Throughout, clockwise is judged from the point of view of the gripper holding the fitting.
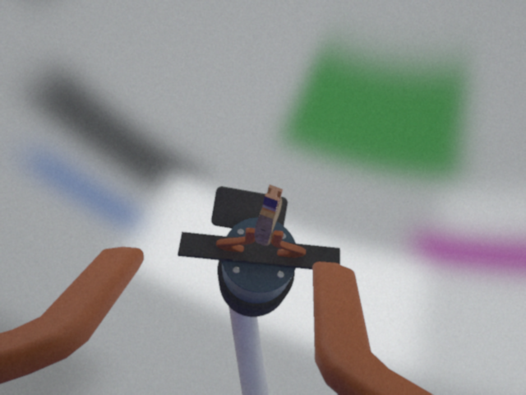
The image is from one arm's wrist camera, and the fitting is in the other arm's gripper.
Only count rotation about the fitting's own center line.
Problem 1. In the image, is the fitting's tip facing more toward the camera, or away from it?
toward

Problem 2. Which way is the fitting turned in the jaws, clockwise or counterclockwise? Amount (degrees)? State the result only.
counterclockwise, 16°

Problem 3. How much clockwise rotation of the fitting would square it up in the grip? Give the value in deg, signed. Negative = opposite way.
16
